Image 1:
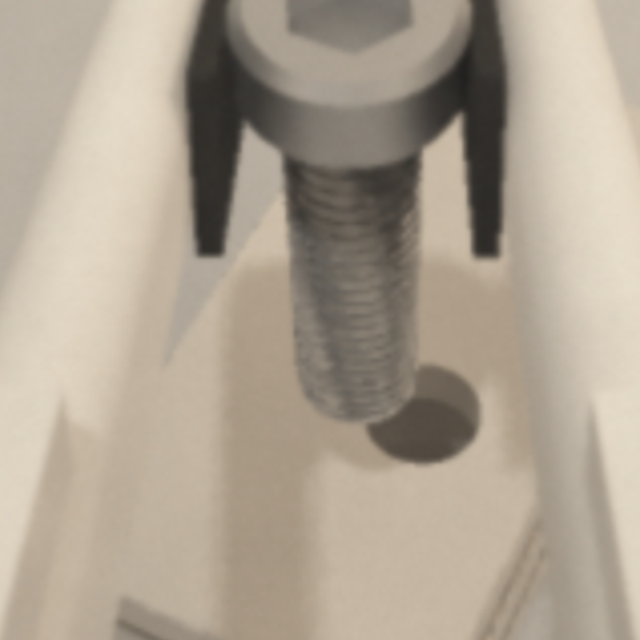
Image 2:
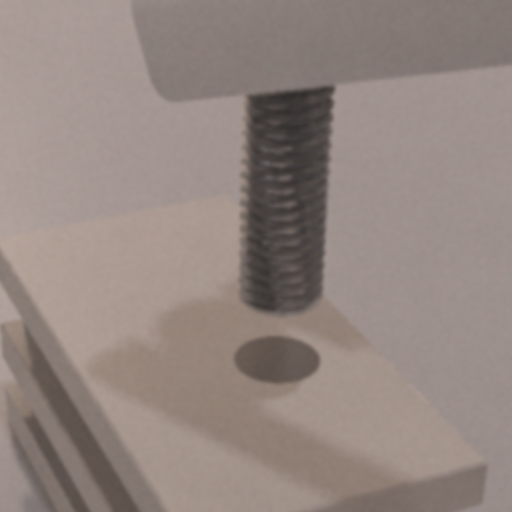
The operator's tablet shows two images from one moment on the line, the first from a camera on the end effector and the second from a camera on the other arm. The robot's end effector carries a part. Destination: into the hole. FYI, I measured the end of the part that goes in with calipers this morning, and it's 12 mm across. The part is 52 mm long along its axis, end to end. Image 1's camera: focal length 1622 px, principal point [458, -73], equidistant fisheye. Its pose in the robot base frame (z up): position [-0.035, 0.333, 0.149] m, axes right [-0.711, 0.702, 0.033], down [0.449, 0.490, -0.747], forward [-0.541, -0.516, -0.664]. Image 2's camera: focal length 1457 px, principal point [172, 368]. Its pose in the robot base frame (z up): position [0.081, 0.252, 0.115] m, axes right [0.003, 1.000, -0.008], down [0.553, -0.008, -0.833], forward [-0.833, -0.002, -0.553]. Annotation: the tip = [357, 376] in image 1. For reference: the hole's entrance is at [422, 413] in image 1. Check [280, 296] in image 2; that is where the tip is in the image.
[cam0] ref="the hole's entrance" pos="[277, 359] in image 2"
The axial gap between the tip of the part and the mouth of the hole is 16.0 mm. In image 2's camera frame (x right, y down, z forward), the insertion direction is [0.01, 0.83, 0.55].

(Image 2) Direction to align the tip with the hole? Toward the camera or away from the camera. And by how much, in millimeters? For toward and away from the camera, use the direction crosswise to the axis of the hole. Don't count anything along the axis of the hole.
Away, 8.6 mm
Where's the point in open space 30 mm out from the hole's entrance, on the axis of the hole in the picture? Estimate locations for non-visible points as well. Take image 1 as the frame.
[427, 249]
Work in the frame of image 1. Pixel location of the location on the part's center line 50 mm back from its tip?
[349, 19]
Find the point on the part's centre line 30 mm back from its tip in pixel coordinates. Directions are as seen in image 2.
[288, 92]
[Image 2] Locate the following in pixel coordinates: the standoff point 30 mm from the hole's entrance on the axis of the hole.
[284, 176]
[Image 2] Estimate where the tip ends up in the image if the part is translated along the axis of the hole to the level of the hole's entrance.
[276, 391]
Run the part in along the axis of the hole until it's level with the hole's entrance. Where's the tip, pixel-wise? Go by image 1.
[360, 455]
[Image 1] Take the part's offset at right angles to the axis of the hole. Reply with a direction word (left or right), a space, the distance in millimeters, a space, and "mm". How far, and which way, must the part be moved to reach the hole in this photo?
right 6.7 mm
